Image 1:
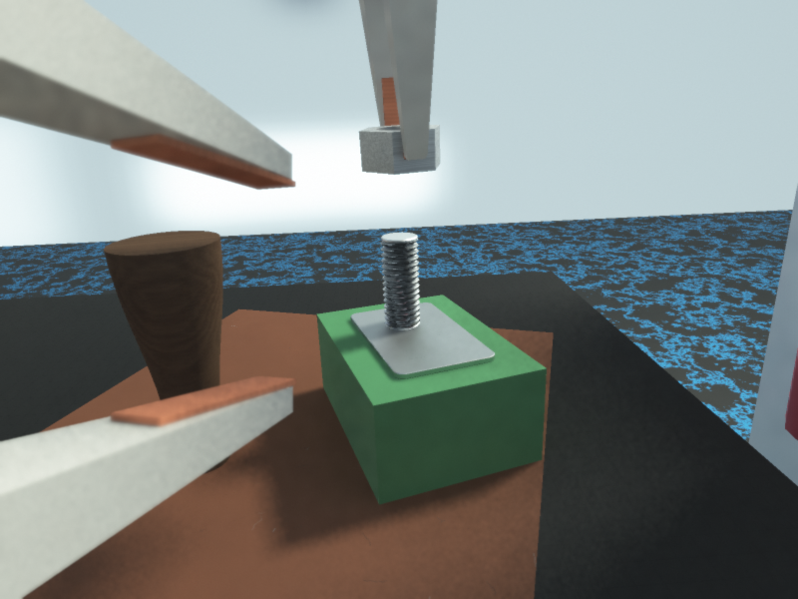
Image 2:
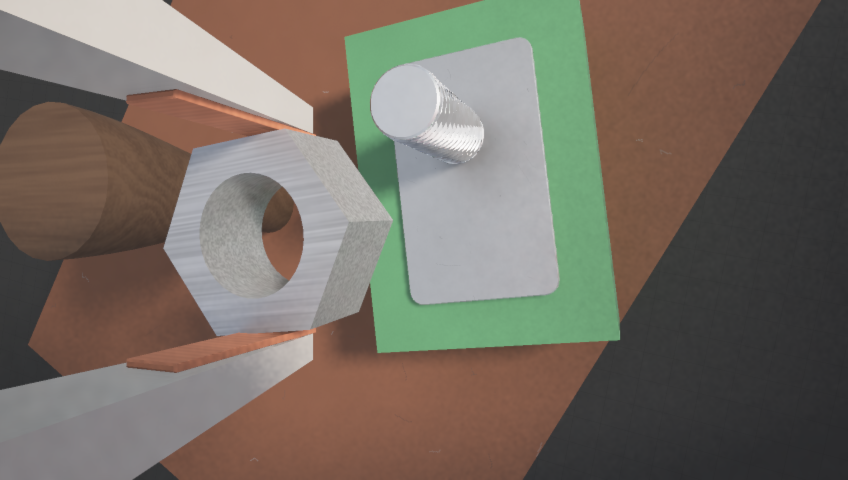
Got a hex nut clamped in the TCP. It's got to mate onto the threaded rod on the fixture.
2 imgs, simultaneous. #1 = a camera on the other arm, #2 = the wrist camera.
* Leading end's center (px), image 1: [402, 168]
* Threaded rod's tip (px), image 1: [399, 236]
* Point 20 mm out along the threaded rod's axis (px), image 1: [397, 204]
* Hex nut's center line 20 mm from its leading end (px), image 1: [400, 128]
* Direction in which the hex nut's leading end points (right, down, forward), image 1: [0.05, 0.93, 0.36]
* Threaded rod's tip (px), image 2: [403, 101]
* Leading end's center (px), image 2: [306, 232]
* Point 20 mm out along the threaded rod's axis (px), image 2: [376, 84]
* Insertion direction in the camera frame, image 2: [0.33, 0.00, 0.94]
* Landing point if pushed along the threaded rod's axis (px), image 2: [384, 234]
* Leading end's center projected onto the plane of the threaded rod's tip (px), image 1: [404, 251]

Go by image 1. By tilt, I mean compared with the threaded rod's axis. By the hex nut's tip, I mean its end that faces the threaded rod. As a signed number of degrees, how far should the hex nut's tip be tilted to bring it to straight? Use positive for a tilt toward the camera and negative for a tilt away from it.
+3°

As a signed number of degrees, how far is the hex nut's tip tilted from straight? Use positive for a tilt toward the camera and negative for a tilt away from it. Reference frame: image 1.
-3°

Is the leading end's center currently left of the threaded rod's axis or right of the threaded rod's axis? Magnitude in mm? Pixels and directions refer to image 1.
Right, 3.0 mm

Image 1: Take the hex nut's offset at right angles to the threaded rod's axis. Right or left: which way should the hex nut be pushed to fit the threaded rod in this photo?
It should be pushed to the left.

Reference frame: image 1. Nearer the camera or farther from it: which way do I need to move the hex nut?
Farther from it.

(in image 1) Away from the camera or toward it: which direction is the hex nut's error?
Toward the camera.
